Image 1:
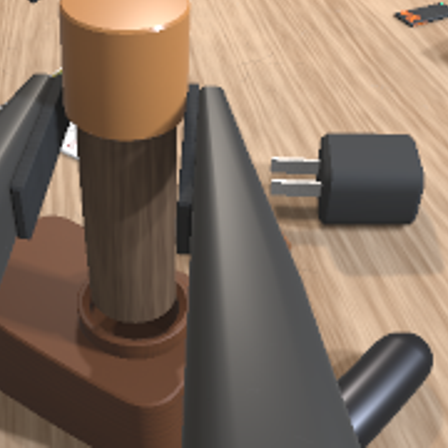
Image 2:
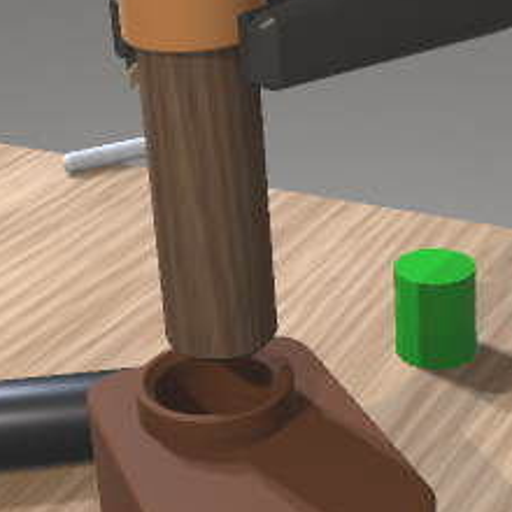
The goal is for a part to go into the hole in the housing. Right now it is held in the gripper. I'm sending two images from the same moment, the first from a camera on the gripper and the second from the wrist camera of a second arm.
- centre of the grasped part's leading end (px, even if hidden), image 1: (133, 296)
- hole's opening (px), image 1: (134, 301)
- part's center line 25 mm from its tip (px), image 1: (129, 217)
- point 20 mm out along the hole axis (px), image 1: (131, 243)
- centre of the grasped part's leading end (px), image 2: (222, 338)
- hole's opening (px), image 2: (214, 376)
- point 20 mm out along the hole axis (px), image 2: (204, 266)
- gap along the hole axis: 5.5 mm
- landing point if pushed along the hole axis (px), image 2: (225, 367)
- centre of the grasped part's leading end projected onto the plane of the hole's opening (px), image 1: (134, 311)

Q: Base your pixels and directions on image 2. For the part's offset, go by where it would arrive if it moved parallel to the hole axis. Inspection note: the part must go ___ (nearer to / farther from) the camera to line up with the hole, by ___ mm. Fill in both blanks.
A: Nearer to, 2.3 mm

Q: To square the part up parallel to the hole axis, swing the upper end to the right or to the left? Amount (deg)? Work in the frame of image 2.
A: 0 deg

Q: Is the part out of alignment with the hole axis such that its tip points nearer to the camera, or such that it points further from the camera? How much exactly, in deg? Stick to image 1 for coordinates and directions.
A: 0 deg
